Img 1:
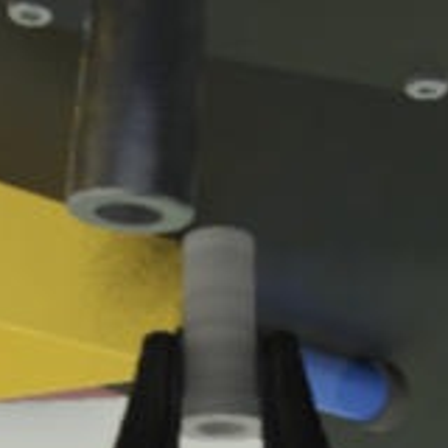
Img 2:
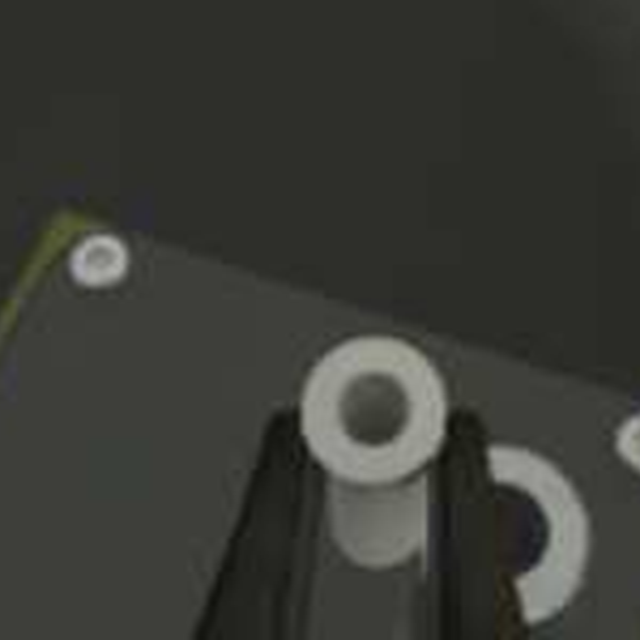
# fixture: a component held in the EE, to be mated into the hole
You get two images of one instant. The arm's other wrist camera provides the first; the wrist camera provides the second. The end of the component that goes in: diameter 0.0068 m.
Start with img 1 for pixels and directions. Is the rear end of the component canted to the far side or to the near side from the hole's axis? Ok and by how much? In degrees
6° to the near side
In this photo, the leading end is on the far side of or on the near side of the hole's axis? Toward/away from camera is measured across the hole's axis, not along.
Near side
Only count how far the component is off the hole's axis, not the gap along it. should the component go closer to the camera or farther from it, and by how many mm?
farther from the camera, 1 mm
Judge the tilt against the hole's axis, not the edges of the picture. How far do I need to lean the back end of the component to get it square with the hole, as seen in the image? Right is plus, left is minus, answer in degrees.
-4°
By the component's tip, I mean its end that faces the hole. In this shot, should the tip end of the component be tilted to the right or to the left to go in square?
It should be tilted to the right.
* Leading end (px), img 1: [218, 241]
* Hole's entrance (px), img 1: [129, 214]
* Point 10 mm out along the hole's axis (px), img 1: [119, 314]
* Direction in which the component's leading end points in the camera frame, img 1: [0.01, -0.86, 0.51]
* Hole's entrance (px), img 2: [502, 529]
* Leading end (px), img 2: [378, 515]
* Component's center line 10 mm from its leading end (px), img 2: [376, 459]
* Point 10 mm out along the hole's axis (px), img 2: [516, 459]
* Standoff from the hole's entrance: 2 mm
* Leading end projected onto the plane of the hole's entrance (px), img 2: [377, 531]
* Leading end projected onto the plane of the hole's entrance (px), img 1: [219, 218]
